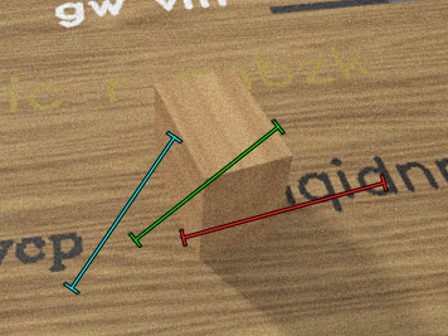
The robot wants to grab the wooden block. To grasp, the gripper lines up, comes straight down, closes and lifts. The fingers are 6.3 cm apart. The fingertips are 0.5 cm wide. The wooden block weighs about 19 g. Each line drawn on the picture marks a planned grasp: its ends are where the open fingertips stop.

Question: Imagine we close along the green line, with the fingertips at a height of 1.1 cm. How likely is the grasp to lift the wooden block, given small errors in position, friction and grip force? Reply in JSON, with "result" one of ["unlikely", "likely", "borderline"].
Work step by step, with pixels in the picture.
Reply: Open fingertips: [135, 240] and [278, 126]
Way in: clear.
The fingers overlap it by 2.3 cm from their tips.
Width at the pads: 2.9 cm
Once gripped, the pads press on it about 25° from head-on.
Weight: about 19 g
Center of mass: [215, 161], 0.1 cm horizontally from the middle of where it's gripped
The pads can hold that.
Answer: {"result": "likely"}
